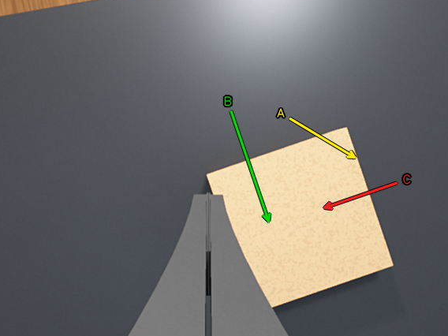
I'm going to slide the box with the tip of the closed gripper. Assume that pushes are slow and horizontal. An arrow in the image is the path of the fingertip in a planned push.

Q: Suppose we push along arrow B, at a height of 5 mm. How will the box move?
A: It slides, and turns counterclockwise by about 25° (seen from above).
